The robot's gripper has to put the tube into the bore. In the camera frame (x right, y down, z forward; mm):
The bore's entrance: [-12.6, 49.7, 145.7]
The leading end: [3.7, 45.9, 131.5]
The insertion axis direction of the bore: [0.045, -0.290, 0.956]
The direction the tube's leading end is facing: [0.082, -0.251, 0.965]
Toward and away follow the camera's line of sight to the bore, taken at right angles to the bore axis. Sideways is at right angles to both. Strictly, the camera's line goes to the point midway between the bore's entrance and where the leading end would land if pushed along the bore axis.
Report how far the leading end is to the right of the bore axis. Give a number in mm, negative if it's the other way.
15.8

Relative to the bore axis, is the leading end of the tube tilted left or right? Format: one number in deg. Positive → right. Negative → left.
2

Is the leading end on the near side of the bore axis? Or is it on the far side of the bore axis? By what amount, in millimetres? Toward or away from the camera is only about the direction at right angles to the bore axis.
Near side, 9.6 mm

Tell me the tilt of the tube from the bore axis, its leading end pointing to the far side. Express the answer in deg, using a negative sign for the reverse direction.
2
